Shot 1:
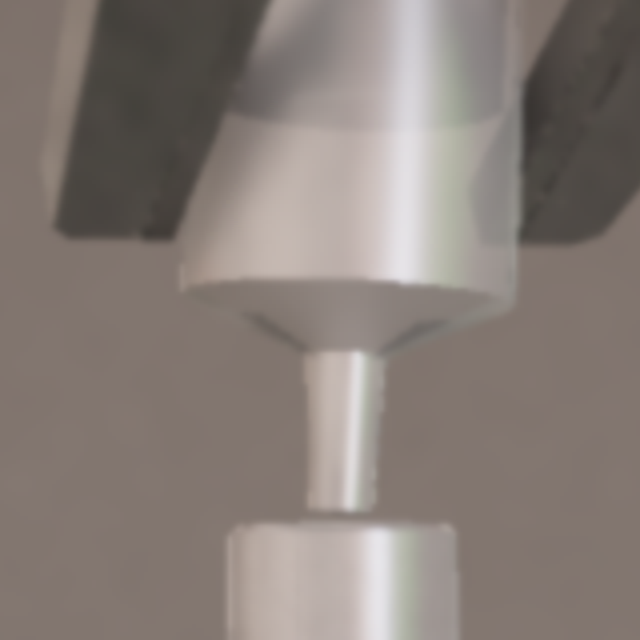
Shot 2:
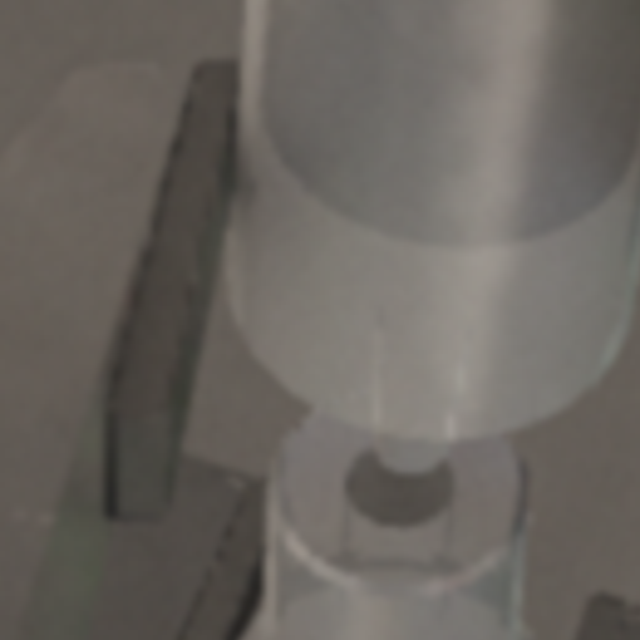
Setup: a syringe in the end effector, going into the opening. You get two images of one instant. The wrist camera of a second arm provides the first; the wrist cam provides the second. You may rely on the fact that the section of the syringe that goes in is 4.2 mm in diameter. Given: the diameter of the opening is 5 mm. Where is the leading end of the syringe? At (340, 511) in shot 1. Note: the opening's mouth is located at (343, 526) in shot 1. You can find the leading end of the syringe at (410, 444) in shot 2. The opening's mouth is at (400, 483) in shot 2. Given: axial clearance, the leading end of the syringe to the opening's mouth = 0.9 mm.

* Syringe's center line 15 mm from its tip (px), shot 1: (351, 230)
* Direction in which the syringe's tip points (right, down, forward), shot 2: [-0.12, 0.80, 0.59]
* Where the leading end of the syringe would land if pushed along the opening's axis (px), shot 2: (410, 456)
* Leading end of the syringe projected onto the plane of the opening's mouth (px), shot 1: (340, 528)

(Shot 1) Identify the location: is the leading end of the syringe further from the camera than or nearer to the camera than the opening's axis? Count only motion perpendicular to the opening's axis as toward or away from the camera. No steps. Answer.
Further

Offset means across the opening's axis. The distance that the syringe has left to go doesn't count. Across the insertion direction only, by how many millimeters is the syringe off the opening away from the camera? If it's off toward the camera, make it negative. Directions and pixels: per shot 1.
+1.6 mm

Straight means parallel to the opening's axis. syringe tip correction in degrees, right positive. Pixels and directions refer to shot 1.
2

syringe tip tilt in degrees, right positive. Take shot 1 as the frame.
-2

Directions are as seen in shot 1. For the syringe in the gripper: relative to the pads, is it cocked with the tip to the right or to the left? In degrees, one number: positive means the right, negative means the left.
-4

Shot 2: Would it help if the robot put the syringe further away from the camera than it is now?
No

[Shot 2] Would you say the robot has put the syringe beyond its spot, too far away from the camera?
Yes
